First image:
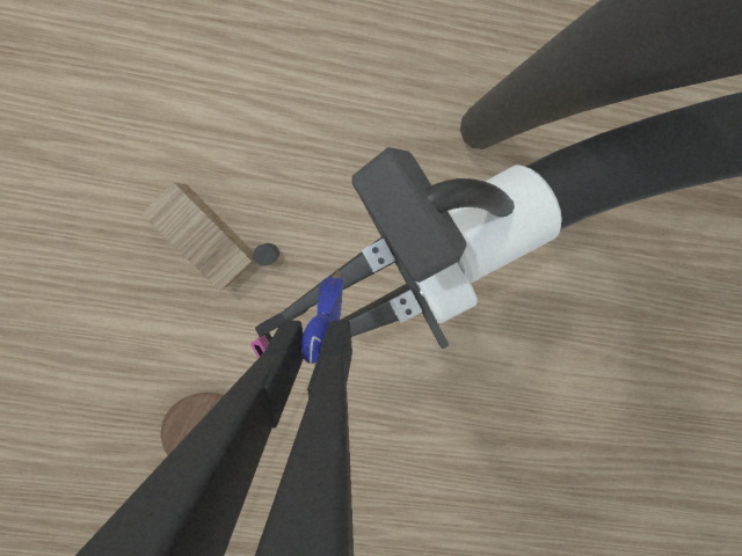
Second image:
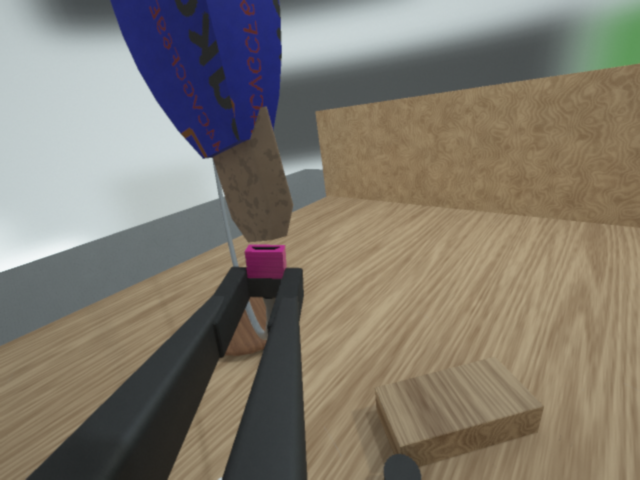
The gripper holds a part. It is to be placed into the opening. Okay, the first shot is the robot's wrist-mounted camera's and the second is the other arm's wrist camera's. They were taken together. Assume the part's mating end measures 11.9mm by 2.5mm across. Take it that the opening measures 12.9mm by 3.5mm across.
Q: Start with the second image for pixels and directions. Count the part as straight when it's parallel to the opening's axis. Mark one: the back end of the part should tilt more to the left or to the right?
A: right
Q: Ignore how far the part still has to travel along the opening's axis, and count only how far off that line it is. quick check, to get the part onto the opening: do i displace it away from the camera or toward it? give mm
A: away from the camera, 80.3 mm
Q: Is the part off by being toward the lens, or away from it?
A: Toward the lens, 80.3 mm.
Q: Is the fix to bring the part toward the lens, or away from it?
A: Away from the lens, 80.3 mm.
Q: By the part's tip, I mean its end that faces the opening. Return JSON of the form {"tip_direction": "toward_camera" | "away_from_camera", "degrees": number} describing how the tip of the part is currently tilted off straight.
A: {"tip_direction": "toward_camera", "degrees": 15}
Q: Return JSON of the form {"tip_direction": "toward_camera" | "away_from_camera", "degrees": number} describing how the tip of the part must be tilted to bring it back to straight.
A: {"tip_direction": "away_from_camera", "degrees": 15}
